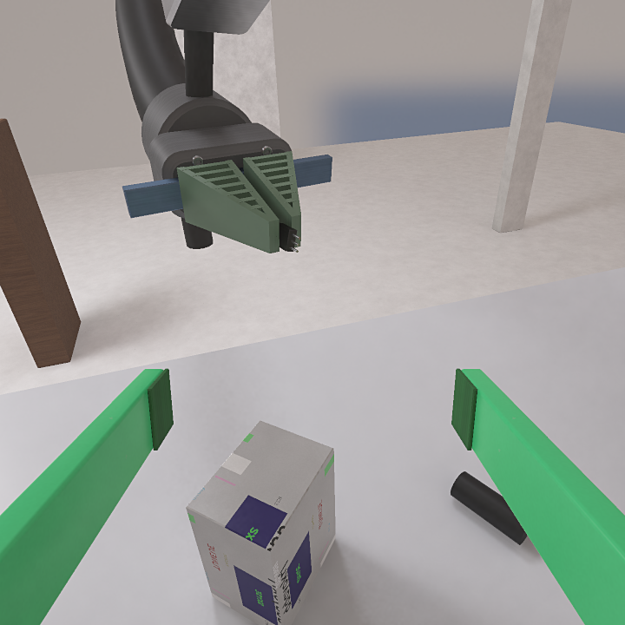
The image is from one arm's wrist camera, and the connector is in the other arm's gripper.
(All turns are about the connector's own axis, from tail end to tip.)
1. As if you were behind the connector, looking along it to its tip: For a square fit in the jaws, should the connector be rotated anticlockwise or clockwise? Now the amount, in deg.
17° clockwise
